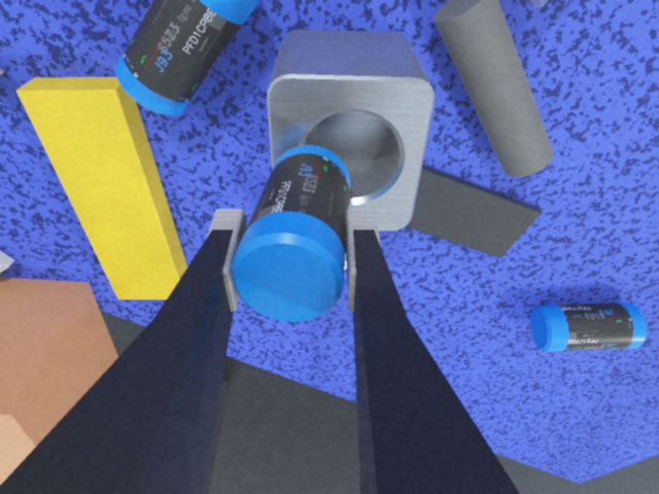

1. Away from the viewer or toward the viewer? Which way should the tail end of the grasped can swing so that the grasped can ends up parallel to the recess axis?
Away
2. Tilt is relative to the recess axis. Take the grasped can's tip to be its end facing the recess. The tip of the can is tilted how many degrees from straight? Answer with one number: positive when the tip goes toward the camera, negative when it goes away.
-7°
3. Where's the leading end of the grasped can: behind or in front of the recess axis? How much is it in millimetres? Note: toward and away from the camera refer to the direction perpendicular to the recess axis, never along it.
Behind, 7.2 mm
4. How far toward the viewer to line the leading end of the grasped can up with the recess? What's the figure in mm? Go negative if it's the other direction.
+7.2
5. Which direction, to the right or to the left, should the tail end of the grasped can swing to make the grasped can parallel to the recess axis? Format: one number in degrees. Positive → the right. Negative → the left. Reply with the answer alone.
+4
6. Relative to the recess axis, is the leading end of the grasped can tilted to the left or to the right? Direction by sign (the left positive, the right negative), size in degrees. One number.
-4
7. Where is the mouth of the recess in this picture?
(350, 160)
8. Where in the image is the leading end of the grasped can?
(310, 181)
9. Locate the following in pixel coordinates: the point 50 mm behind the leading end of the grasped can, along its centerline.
(293, 251)
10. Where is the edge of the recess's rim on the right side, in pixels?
(399, 160)
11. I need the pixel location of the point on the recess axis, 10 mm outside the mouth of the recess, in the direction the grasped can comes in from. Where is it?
(351, 173)
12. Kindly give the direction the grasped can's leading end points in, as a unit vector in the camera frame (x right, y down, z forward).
[0.07, -0.56, 0.83]
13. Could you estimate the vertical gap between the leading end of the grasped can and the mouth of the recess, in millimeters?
3.7 mm
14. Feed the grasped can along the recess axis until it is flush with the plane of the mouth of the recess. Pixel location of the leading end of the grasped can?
(311, 176)
